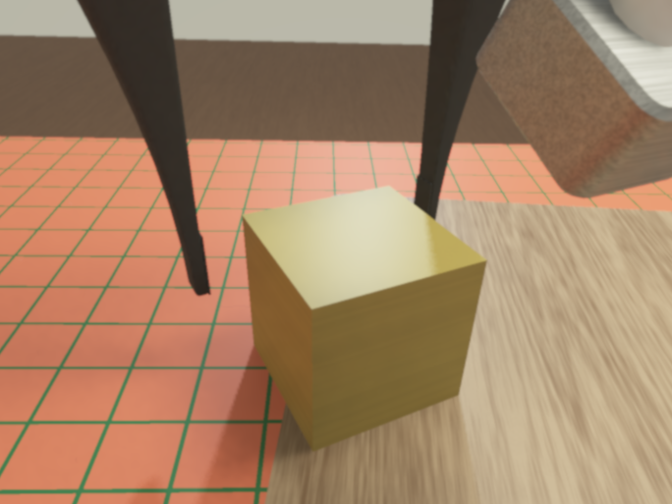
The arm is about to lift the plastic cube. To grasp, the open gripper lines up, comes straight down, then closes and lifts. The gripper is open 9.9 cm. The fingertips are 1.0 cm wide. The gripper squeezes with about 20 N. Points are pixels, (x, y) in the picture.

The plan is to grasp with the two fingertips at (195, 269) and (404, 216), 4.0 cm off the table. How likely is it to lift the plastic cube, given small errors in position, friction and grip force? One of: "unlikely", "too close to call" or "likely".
unlikely
